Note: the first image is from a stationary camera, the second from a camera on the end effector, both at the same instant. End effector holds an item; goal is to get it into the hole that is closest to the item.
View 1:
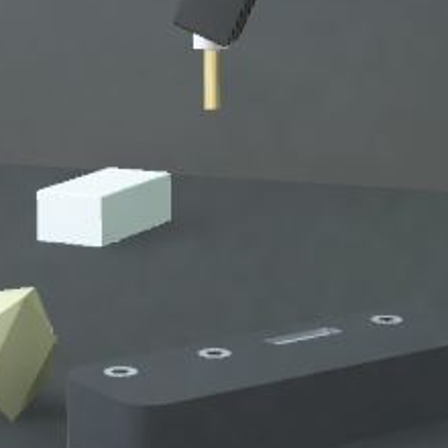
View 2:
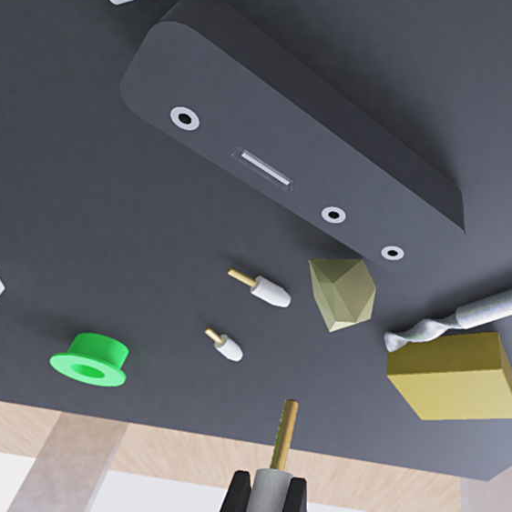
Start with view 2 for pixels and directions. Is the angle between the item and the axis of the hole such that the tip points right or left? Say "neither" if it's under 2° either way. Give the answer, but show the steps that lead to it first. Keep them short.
Tip at (291, 401)
20 mm back along its center line: (273, 483)
If it were straight, that would be at (273, 483)
The difference has a component of 0.1 px left
At about 3.95 px/mm, that's 0.1 / 3.95 = 0.0 mm
Its back end leans asin(0.0 / 20) = 0° that way
Answer: neither
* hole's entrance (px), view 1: (214, 353)
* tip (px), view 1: (212, 110)
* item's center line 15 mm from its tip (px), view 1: (211, 57)
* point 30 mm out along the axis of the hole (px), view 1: (213, 252)
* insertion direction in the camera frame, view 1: [0.03, 0.99, 0.16]
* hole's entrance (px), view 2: (333, 215)
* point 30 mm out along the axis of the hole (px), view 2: (320, 278)
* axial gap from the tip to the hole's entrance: 71.2 mm
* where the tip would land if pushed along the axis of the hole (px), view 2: (332, 215)
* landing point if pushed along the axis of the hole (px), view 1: (213, 352)
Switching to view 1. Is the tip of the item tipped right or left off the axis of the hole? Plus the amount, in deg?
0°
